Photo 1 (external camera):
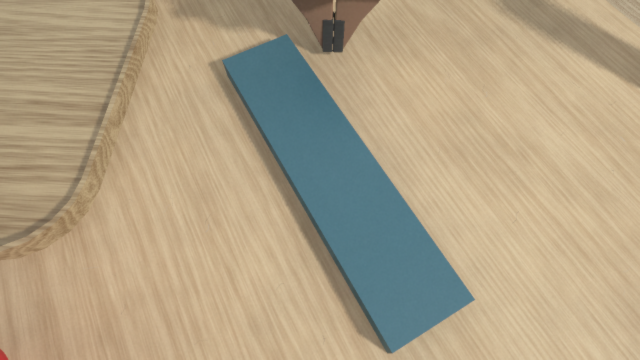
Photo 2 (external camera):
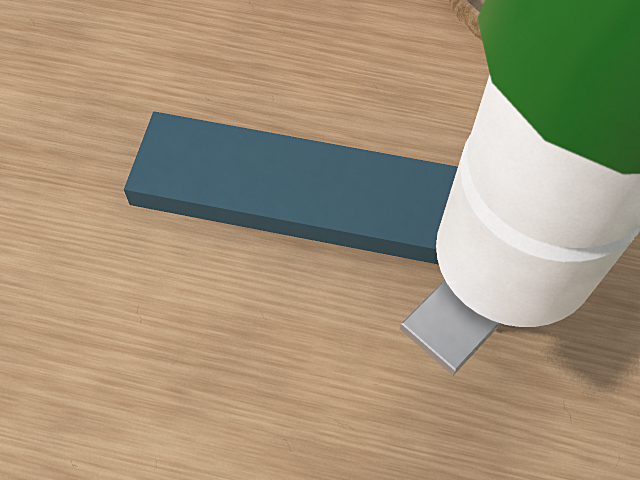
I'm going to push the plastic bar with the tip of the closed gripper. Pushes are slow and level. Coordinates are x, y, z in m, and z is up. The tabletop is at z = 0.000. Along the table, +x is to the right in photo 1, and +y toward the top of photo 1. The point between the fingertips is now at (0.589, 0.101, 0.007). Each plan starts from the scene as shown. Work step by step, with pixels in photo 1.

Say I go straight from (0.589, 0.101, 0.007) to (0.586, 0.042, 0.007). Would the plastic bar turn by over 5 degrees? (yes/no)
Center of mass: (328, 167)
Path: (332, 47) to (328, 127)
Looking along the push, its line passes 0.001 m right of the center of mass.
The fingertip meets that side 58° from head-on, so it slides along it, and the force ends up right of the center of mass.
That turns it counterclockwise.
Answer: yes

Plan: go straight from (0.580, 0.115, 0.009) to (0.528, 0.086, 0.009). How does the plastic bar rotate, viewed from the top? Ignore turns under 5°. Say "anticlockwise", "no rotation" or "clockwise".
Center of mass: (328, 167)
Path: (317, 28) to (230, 64)
Looking along the push, its line passes 0.088 m right of the center of mass.
Pushing on the right turns it counterclockwise.
Answer: anticlockwise

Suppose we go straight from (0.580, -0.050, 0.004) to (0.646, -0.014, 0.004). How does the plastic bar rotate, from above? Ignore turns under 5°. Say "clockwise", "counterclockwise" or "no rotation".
Center of mass: (328, 167)
Path: (317, 303) to (450, 225)
Looking along the push, its line passes 0.056 m right of the center of mass.
Pushing on the right turns it counterclockwise.
Answer: counterclockwise

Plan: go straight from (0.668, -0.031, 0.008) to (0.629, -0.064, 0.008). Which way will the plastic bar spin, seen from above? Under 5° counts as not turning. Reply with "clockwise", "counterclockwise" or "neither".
Center of mass: (328, 167)
Path: (507, 257) to (431, 334)
Looking along the push, its line passes 0.090 m left of the center of mass.
Pushing on the left turns it clockwise.
Answer: clockwise

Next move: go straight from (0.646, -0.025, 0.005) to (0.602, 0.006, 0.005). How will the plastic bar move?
Center of mass: (328, 167)
Path: (454, 247) to (359, 189)
Looking along the push, its line passes 0.001 m left of the center of mass.
The fingertip meets that side 64° from head-on, so it slides along it, and the force ends up left of the center of mass.
That turns it clockwise.
Answer: It slides, and turns clockwise by about 15° (seen from above).
